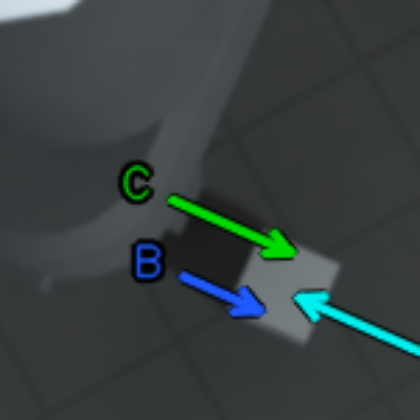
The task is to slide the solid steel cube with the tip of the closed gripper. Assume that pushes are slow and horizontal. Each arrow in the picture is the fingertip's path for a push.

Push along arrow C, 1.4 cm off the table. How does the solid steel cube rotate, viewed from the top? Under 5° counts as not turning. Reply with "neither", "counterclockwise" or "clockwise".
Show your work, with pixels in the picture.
The push goes from [172, 199] to [290, 252].
In the picture, it goes mostly right.
The center of mass is at [283, 291].
The push's line passes above the center of mass.
Pushing right, above the center of mass, turns it clockwise.
Answer: clockwise
